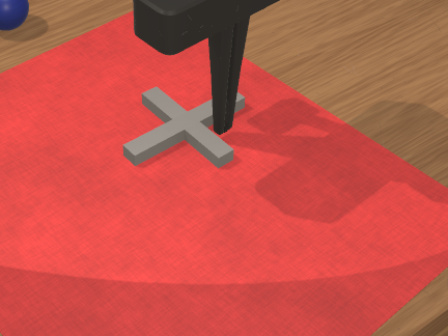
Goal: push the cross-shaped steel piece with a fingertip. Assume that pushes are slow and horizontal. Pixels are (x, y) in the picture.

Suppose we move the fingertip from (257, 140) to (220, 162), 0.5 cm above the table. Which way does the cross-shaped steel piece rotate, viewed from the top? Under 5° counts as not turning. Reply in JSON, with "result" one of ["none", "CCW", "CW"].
{"result": "CW"}
